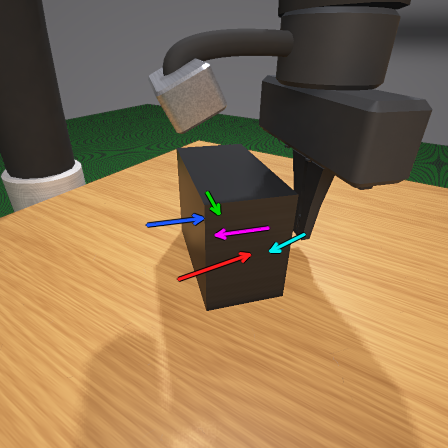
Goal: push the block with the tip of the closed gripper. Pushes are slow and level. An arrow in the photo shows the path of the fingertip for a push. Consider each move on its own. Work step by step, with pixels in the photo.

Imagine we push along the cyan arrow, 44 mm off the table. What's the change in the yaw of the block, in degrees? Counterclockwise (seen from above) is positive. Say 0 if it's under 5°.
Center of mass: [225, 216]
Path: [304, 234] to [271, 251]
Looking along the push, its line passes 57 mm left of the center of mass.
Pushing on the left turns it clockwise.
Answer: -17

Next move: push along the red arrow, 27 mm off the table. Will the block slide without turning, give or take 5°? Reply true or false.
Center of mass: [225, 216]
Path: [179, 279] to [249, 254]
Looking along the push, its line passes 35 mm right of the center of mass.
Pushing on the right turns it counterclockwise.
Answer: false
